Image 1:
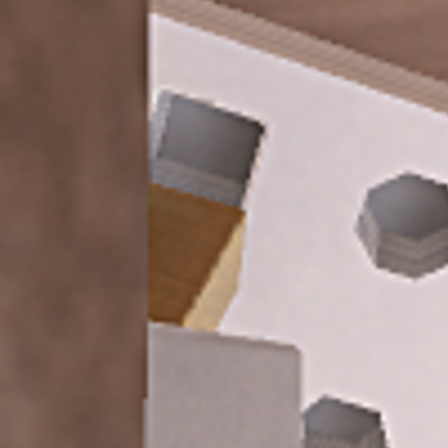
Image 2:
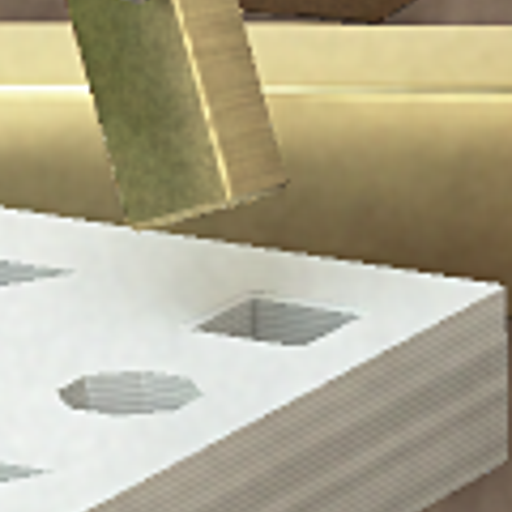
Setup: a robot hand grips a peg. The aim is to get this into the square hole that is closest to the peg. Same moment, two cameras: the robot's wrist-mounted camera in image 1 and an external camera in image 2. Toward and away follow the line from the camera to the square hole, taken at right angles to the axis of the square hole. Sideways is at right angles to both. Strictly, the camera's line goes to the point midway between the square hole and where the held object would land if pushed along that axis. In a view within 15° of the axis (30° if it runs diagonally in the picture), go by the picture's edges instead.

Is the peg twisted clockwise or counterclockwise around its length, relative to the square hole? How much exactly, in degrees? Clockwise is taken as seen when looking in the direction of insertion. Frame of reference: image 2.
6 degrees counterclockwise
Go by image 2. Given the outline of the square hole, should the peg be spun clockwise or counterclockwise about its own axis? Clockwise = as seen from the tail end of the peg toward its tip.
Clockwise
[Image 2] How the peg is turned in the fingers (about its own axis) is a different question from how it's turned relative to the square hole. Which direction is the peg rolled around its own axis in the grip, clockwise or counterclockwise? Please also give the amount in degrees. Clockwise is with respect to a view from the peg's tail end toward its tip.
21 degrees clockwise
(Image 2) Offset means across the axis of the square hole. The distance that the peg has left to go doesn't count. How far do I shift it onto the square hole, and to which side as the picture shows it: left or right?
4.7 mm to the right
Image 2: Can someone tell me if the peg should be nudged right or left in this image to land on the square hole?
It should be nudged right.
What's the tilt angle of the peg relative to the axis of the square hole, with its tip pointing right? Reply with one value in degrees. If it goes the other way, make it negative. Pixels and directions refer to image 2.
15
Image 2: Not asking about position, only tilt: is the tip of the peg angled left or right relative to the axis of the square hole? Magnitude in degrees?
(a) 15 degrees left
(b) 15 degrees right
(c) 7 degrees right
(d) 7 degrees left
b
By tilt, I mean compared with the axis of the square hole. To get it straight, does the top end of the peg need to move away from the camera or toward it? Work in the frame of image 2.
Toward
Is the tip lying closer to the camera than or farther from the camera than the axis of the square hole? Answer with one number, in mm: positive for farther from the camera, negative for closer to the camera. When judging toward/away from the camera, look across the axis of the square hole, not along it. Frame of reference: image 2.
0.6
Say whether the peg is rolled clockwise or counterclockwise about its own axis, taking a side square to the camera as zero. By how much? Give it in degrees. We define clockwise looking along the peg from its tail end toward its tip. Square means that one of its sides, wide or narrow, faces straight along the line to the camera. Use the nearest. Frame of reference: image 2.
28 degrees clockwise
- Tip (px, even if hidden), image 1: (193, 233)
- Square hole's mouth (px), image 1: (198, 157)
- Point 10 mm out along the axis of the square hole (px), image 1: (181, 186)
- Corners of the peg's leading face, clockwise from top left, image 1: (150, 182), (242, 209), (234, 281), (146, 255)
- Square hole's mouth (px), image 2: (275, 317)
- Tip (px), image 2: (210, 212)
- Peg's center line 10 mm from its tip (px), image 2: (174, 83)
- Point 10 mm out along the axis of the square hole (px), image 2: (273, 189)
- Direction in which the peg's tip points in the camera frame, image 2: [0.27, 0.96, -0.06]
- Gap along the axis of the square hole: 8.2 mm
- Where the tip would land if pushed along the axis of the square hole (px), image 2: (212, 316)
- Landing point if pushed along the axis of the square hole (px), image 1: (206, 206)
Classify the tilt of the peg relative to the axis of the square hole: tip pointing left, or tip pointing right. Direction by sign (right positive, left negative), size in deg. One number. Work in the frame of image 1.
2
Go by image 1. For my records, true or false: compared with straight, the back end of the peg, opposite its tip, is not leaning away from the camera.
False
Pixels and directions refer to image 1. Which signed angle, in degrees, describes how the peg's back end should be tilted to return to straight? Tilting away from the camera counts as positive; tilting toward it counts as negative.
-22°
